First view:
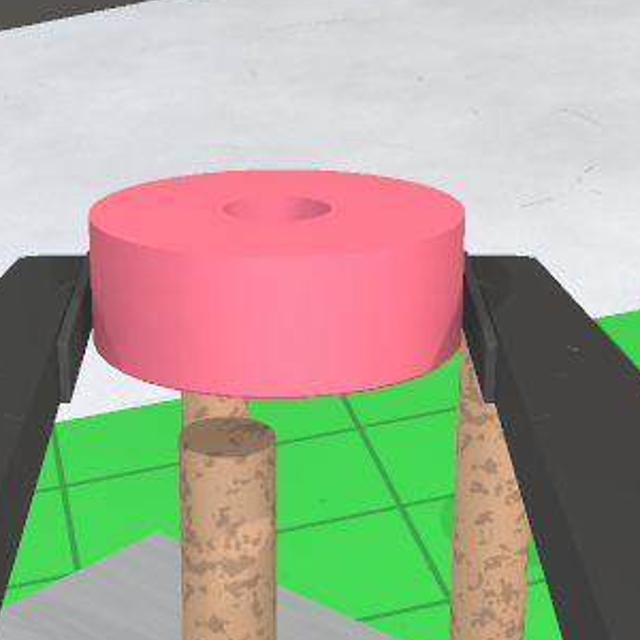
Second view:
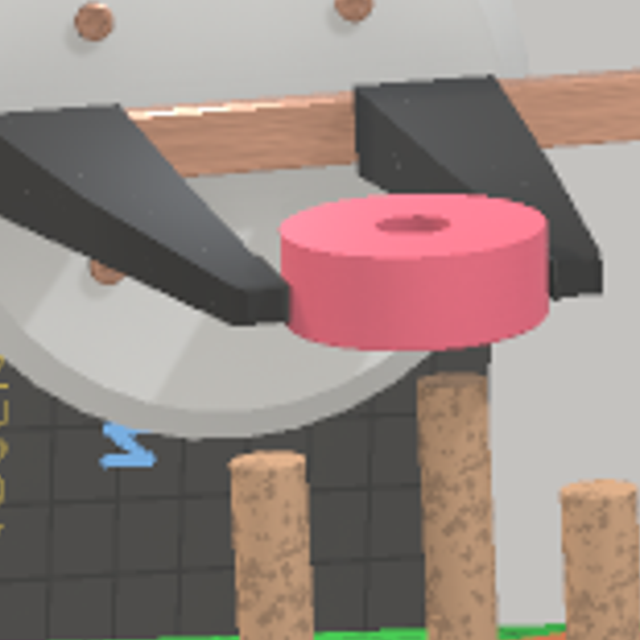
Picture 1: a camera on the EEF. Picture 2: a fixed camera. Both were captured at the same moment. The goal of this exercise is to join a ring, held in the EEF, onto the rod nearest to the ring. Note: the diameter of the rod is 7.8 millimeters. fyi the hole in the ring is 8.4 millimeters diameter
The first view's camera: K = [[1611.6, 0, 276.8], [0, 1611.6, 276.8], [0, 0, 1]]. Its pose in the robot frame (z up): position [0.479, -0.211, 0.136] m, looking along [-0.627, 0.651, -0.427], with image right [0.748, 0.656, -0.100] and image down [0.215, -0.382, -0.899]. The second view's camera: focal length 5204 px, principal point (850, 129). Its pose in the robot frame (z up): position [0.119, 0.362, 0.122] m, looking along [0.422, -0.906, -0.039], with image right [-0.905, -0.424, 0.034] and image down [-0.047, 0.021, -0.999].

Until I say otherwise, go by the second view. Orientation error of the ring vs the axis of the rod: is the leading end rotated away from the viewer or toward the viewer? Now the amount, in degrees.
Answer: 3° away
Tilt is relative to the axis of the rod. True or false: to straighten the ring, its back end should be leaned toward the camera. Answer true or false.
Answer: false
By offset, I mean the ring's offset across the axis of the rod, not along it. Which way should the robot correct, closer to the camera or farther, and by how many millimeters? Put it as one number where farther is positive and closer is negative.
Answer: +2 mm
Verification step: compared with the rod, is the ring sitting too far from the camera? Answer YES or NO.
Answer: NO
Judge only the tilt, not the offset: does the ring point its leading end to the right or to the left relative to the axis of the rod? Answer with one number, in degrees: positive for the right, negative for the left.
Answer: -1
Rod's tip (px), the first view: (227, 436)
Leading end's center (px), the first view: (277, 337)
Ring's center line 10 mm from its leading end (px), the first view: (276, 213)
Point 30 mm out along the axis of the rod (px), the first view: (222, 62)
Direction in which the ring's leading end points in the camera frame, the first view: [0.01, 0.96, 0.27]
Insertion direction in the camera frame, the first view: [0.00, 0.95, 0.32]
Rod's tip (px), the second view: (451, 380)
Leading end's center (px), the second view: (415, 317)
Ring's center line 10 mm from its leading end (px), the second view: (413, 228)
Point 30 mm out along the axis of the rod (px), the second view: (439, 111)
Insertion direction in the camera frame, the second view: [0.03, 0.98, 0.17]
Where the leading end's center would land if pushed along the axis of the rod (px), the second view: (419, 387)
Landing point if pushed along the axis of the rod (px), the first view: (277, 427)
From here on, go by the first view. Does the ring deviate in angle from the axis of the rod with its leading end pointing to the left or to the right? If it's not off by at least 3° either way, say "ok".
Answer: ok
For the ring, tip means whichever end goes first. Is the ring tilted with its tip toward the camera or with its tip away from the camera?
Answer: It's tilted 3° with its tip toward the camera.
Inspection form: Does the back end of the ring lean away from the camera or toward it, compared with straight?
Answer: The back end leans 3° away from the camera.
